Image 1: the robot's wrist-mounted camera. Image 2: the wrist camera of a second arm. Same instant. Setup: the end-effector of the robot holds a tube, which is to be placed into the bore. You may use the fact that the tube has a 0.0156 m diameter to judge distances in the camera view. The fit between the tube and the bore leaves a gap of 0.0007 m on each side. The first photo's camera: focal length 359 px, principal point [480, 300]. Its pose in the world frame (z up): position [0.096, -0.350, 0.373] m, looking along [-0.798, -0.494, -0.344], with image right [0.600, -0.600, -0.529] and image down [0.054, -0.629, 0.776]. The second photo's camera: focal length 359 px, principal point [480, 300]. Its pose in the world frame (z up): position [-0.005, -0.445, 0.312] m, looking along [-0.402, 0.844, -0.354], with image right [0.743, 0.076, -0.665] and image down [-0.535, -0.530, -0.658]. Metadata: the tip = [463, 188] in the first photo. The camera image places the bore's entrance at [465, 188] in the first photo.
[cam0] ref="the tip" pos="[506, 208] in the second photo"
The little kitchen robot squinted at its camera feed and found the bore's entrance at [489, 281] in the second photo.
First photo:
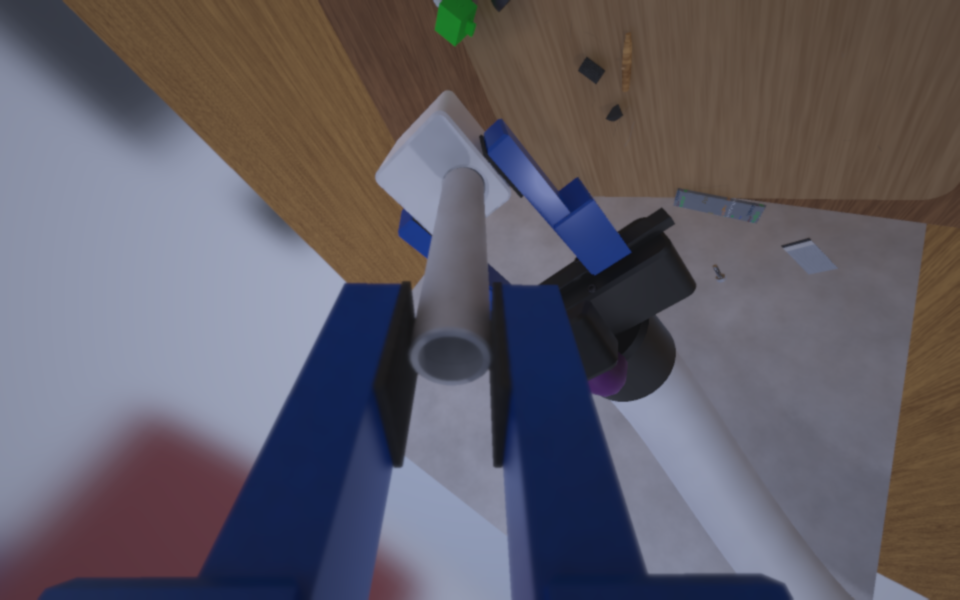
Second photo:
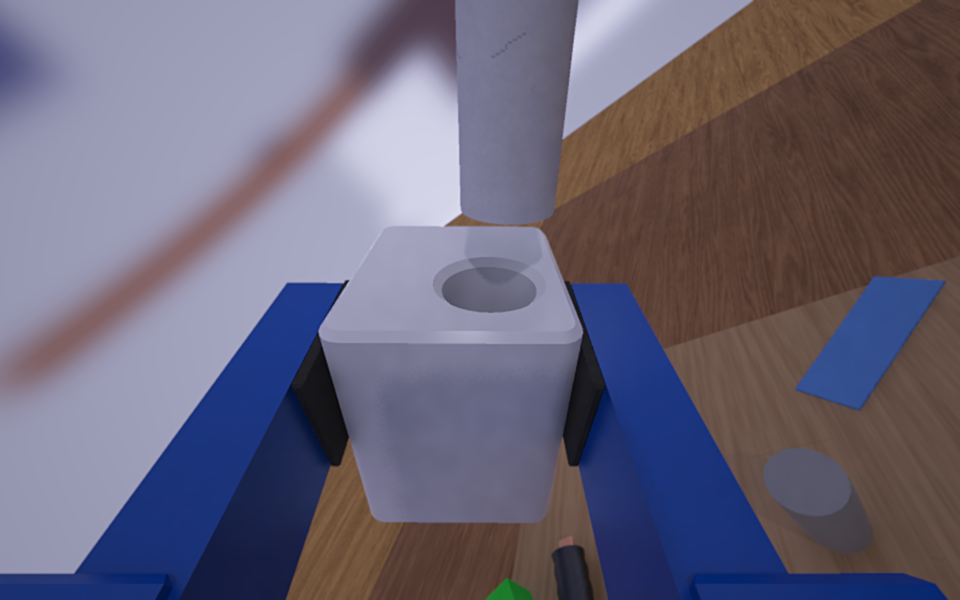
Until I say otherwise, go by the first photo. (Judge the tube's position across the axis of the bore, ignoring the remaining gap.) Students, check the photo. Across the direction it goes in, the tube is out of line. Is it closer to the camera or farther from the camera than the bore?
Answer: Closer
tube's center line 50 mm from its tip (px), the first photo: [458, 258]
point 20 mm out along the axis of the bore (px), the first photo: [463, 209]
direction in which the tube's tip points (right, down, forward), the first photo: [-0.01, -0.61, 0.79]
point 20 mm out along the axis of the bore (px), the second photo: [491, 161]
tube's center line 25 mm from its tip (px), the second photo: [515, 19]
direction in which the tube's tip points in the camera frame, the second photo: [-0.01, 0.85, 0.53]
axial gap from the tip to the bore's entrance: 12 mm
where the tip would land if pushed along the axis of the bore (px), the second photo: [503, 271]
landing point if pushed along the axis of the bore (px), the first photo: [463, 177]

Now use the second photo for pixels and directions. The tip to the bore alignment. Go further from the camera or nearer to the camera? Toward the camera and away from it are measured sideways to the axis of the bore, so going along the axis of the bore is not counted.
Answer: nearer

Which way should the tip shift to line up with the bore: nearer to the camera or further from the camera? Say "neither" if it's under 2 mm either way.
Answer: nearer
